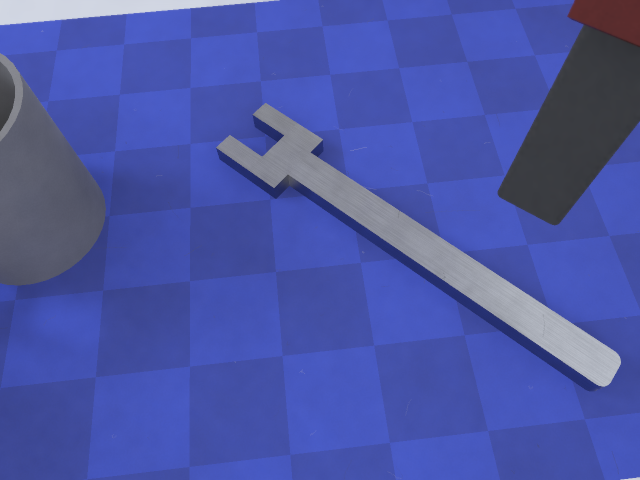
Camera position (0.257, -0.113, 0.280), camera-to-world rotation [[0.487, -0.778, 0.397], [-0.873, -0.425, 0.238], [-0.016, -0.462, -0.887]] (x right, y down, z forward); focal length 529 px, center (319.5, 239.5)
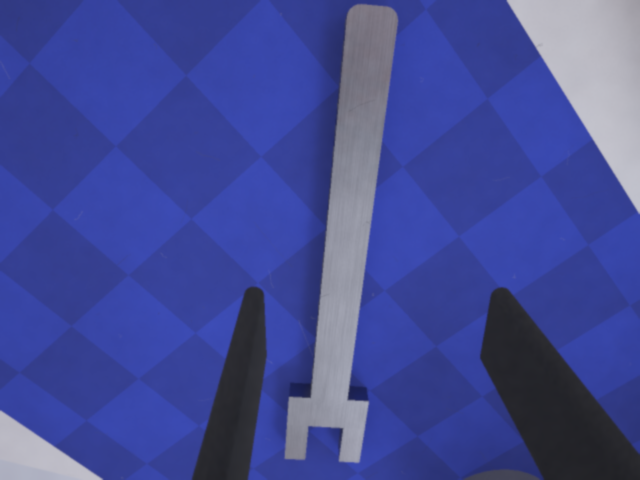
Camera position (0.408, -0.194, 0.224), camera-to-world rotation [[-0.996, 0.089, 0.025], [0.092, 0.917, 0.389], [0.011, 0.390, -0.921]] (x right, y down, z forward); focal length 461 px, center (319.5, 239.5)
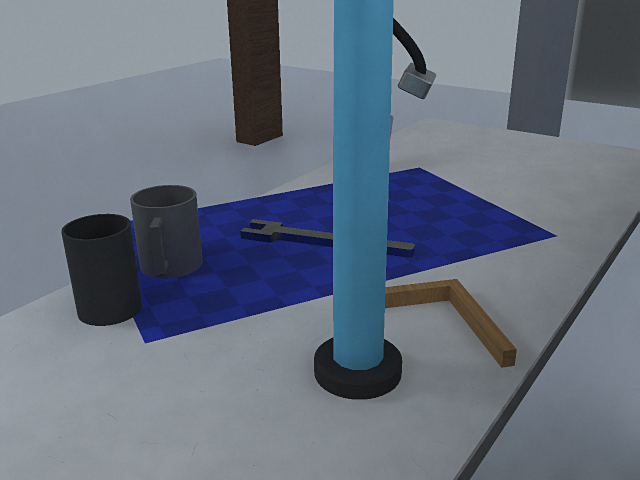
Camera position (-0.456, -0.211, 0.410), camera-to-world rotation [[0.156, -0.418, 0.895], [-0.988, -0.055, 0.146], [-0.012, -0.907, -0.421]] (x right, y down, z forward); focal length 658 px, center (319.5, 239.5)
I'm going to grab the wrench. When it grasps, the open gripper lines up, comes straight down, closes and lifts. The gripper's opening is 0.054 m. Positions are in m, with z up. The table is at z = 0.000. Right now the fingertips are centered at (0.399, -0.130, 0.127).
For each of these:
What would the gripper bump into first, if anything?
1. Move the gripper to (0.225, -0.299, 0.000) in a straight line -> The L-shaped block
